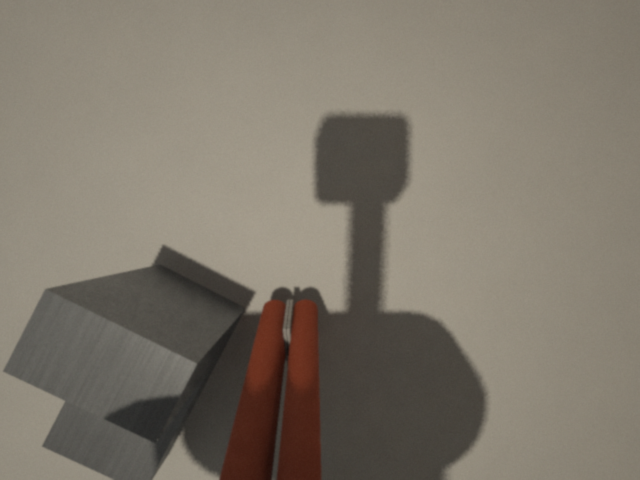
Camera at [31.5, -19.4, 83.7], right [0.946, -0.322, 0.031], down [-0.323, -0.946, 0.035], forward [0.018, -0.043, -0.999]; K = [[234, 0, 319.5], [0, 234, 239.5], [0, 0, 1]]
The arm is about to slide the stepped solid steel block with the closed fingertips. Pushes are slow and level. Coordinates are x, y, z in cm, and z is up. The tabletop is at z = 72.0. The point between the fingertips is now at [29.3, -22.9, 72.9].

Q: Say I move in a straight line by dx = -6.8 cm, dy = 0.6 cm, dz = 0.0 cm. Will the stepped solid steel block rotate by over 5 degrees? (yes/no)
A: yes
